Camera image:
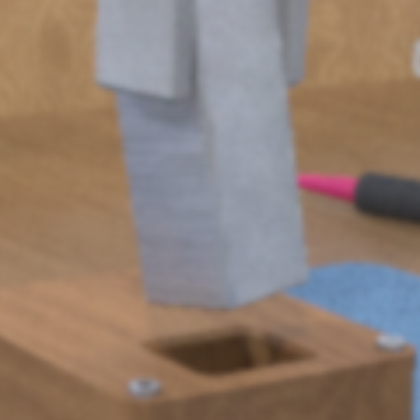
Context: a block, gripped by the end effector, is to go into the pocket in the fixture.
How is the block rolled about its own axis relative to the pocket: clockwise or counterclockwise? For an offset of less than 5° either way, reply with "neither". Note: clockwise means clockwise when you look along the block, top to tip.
counterclockwise
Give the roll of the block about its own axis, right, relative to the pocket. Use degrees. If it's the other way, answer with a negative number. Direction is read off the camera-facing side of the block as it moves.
15
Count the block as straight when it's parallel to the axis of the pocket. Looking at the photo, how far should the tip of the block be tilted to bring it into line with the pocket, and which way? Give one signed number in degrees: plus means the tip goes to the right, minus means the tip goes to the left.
-8°
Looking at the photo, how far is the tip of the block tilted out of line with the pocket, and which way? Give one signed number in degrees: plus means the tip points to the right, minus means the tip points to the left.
8°
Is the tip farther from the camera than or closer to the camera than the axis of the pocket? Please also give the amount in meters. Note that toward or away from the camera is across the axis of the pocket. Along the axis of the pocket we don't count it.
Hard to tell from this view: probably between 0.0030 m closer and 0.0070 m farther. I'd look again from closer, or from another side.
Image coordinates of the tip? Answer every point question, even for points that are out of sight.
(227, 292)
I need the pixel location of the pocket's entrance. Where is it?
(228, 349)
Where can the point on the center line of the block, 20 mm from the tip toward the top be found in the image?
(213, 187)
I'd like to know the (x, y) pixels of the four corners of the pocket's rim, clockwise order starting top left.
(142, 343), (247, 325), (317, 356), (208, 375)
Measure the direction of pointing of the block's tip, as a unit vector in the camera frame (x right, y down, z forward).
[0.14, 0.93, 0.33]
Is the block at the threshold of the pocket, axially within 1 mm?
no
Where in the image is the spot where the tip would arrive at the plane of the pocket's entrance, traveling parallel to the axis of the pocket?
(226, 349)
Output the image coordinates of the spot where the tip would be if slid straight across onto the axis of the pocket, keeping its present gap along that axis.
(229, 292)
